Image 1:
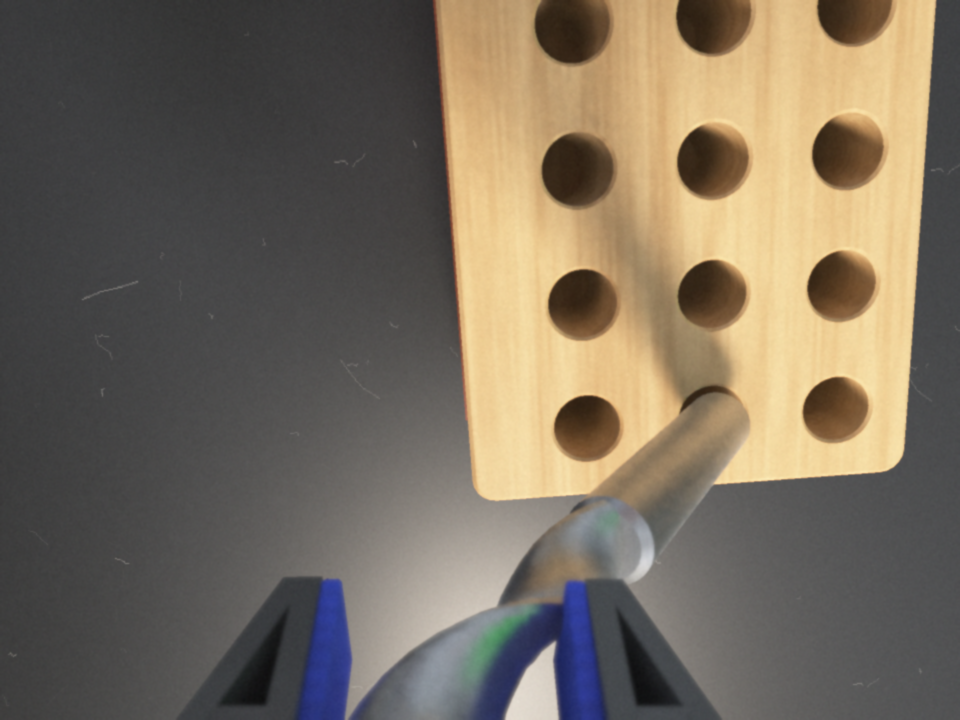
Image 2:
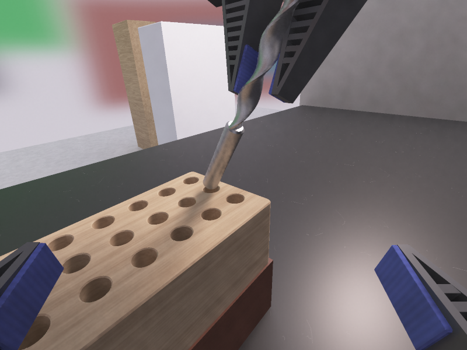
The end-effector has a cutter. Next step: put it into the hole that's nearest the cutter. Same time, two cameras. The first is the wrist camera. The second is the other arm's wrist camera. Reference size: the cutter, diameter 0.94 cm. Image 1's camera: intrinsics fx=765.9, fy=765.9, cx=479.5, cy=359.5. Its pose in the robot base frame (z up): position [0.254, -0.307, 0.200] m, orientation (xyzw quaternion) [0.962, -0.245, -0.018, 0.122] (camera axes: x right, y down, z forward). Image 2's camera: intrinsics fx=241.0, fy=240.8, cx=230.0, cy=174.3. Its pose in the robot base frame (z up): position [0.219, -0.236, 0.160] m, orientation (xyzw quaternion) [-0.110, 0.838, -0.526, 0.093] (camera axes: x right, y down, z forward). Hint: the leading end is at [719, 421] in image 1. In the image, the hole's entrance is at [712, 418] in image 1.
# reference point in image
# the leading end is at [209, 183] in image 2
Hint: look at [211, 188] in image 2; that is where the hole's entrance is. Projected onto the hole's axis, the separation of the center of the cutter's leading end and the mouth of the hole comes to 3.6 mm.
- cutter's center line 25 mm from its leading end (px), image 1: [670, 474]
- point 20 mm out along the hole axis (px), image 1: [761, 467]
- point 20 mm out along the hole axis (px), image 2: [208, 158]
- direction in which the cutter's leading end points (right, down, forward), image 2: [-0.32, 0.61, 0.72]
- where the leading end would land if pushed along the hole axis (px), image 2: [210, 189]
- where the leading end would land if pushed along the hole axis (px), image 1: [711, 414]
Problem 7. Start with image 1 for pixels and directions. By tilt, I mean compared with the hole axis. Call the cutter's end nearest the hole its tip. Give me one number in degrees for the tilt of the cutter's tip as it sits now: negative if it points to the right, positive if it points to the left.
-32°
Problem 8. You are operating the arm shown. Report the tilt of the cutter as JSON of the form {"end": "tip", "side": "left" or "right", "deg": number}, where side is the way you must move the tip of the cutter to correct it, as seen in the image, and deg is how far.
{"end": "tip", "side": "left", "deg": 32}
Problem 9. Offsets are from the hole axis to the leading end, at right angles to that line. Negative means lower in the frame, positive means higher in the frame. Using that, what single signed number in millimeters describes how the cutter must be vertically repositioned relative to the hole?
-0.7 mm
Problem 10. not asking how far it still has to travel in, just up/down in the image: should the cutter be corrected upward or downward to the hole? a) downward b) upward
a
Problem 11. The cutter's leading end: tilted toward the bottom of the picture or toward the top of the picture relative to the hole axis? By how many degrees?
1° down
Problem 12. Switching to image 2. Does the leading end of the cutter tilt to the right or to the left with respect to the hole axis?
left
